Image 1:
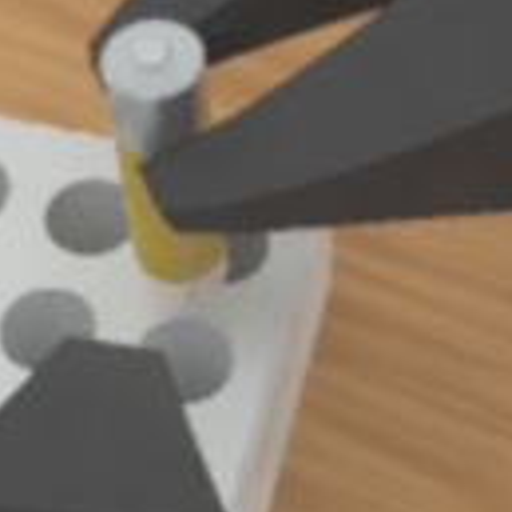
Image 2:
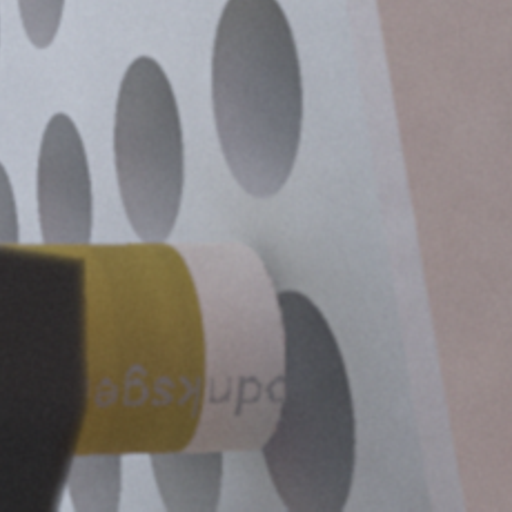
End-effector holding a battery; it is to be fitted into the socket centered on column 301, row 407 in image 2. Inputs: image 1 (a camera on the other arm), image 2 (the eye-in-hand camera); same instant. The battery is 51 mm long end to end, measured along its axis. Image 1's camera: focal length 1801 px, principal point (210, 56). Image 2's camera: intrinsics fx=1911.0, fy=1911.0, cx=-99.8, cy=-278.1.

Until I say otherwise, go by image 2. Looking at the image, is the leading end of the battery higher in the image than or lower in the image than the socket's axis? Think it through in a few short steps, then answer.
Tip at (248, 345), socket at (301, 407)
Gap along the axis ≈ 0.4 mm
Pushed straight in, it lands at (253, 345)
Its miss has a component of 65.6 px up in the image
Scale that way ≈ 15.08 px/mm
Offset = 65.6 / 15.08 = 4.4 mm
Answer: higher
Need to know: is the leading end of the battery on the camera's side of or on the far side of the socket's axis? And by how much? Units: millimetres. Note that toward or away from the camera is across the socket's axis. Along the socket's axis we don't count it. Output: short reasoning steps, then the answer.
Image 2: tip at (248, 345), socket at (301, 407)
Image 1: tip at (182, 268), socket at (222, 243)
Let g be the gap along the axis, d the offset away from image 2's camera, and s the offset downward in image 2
s ≈ -4.3 mm
In image 2 it looks 3.2 mm out along the axis: 0.9 g + 0.43 d + 0.01 s = 3.2
In image 1 it looks -3.5 mm out along the axis: 0.58 g - 0.76 d - 0.29 s = -3.5
Solving: g = 0.5 mm, d = 6.6 mm
Answer: far side, 6.6 mm
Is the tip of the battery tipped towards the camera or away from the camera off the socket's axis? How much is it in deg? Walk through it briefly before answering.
If it were straight, the battery would be seen about 66° from end-on
It's seen about 67° from end-on
Its rear end leans 67 - 66 = 1° away from the camera, so its tip points towards the camera
Answer: towards, 1 degree
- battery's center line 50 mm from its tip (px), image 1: (152, 57)
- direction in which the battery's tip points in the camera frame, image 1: [0.07, 0.66, 0.75]
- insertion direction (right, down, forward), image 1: [0.03, 0.66, 0.75]
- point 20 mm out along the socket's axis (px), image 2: (23, 425)
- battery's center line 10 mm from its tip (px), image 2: (117, 347)
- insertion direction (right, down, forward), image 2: [0.97, 0.03, 0.25]
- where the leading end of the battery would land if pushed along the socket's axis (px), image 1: (182, 269)
